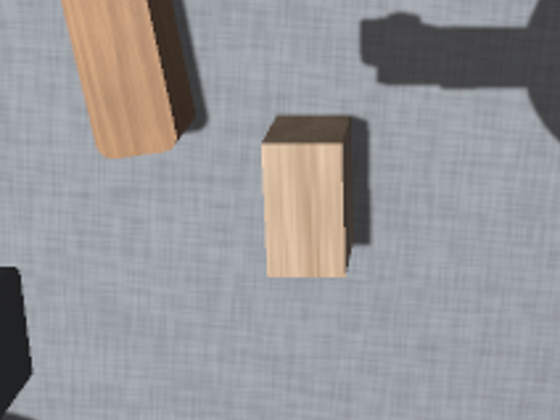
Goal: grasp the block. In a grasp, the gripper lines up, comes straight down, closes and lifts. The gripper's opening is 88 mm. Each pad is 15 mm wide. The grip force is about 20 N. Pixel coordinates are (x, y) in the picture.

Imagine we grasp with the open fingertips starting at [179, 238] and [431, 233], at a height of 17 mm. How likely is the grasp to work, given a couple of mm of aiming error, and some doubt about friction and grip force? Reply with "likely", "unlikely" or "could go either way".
likely
